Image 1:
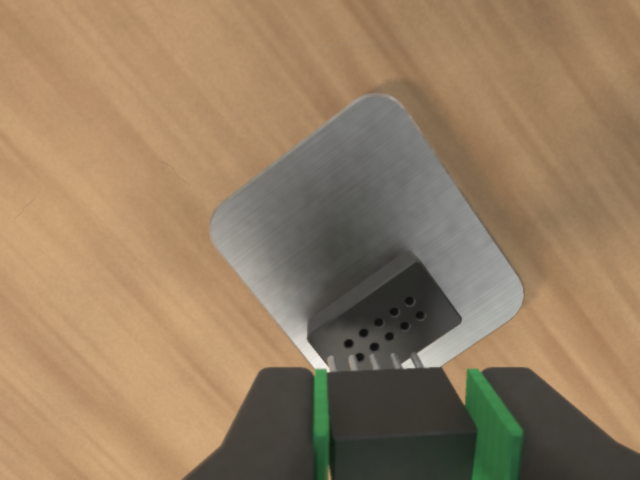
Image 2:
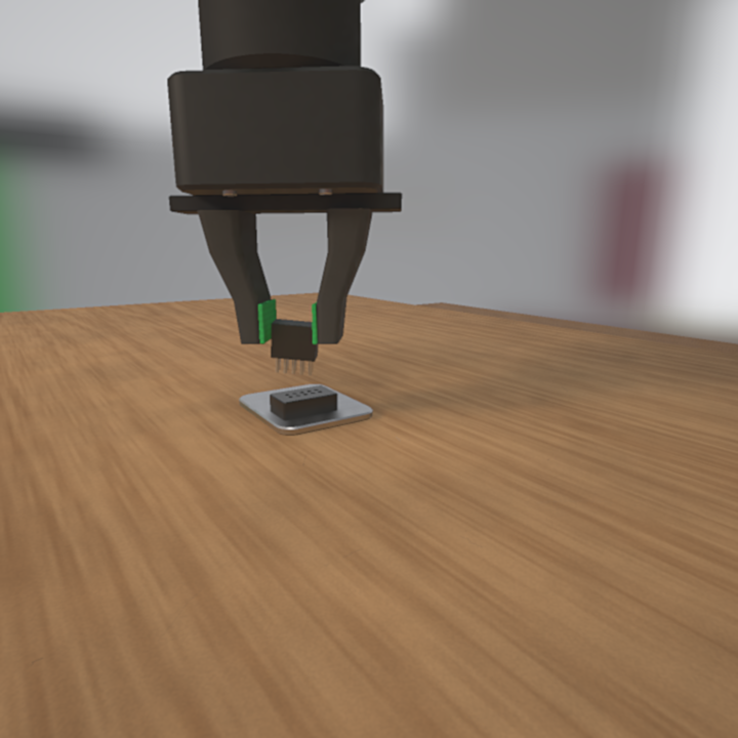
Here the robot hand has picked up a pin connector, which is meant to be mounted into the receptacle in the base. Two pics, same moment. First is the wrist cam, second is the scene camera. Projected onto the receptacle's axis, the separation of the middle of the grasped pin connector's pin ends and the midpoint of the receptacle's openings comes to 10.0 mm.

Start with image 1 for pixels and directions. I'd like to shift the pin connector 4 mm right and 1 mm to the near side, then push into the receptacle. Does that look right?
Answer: Not yet. Swing the pin connector's tail end 2° left and 7° to the near side, pivoting on its leading end. Turn it 37° counterclockwise, as seen from its tail end. Then make that move, and guide it straight in.
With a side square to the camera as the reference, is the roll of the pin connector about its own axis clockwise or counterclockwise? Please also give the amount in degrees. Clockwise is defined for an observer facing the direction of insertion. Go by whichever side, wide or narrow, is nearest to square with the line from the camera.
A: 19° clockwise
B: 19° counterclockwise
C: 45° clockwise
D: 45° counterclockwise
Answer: A
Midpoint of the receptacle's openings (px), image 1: (384, 330)
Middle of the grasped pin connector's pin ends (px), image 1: (372, 366)
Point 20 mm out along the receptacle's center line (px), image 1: (404, 382)
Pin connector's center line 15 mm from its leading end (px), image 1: (392, 425)
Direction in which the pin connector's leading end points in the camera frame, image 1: [-0.09, -0.30, 0.95]
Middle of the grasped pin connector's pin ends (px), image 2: (294, 372)
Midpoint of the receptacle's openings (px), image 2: (303, 393)
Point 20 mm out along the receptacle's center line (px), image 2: (302, 348)
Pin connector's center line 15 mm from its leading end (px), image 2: (295, 338)
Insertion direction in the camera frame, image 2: [-0.01, 0.97, 0.24]
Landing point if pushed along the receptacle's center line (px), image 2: (294, 394)
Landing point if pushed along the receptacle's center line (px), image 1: (366, 342)
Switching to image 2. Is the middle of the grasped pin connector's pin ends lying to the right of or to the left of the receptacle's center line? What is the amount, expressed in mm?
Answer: 4 mm left
